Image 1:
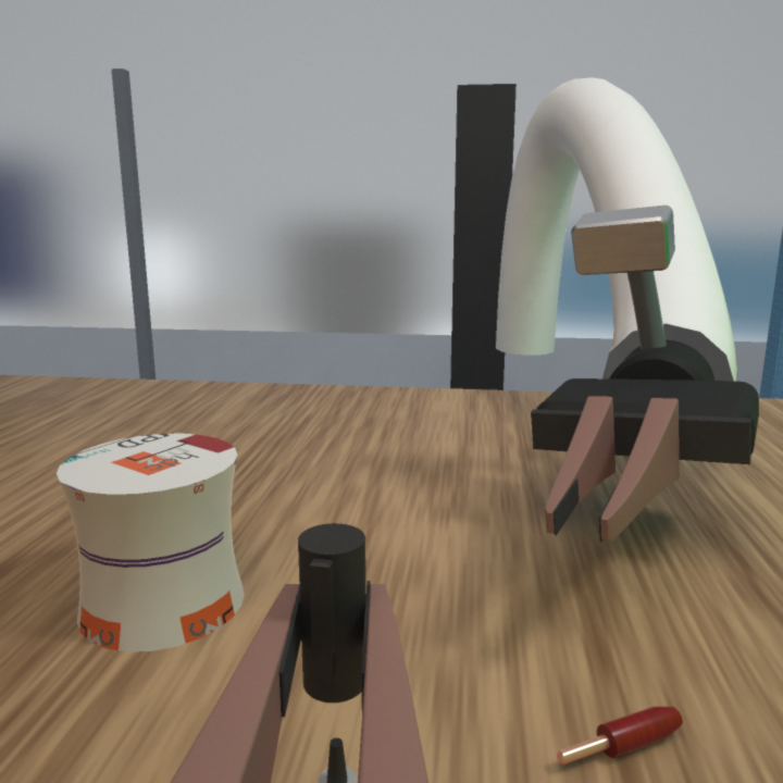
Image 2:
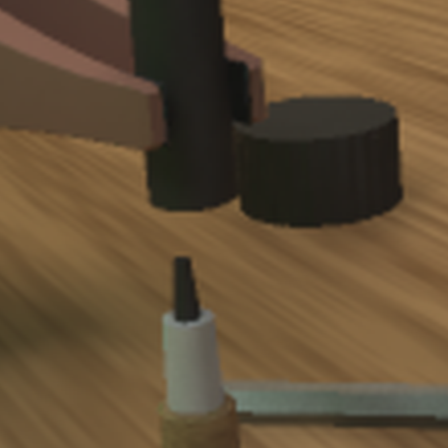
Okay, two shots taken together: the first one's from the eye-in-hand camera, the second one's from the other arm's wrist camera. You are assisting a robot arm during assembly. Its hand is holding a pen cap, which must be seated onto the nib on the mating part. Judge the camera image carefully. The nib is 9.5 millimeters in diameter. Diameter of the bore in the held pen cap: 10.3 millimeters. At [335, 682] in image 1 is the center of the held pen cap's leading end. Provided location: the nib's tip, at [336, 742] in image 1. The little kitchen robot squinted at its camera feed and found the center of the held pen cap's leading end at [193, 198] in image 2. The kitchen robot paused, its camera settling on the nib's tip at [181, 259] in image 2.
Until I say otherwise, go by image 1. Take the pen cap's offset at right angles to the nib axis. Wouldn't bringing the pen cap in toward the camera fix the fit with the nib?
Yes
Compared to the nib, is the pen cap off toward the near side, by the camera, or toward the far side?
Toward the far side, 5 mm.
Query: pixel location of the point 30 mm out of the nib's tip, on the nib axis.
[333, 622]
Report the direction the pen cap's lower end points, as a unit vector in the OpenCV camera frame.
[0.00, 0.97, 0.25]
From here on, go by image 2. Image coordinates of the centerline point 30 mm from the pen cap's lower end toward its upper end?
[175, 12]
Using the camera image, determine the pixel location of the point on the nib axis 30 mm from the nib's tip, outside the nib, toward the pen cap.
[163, 80]
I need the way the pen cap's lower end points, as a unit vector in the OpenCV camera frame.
[0.10, 0.95, 0.29]
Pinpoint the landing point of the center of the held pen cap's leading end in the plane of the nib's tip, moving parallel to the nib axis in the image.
[200, 266]
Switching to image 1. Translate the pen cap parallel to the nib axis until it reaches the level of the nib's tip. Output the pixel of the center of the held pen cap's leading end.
[336, 725]
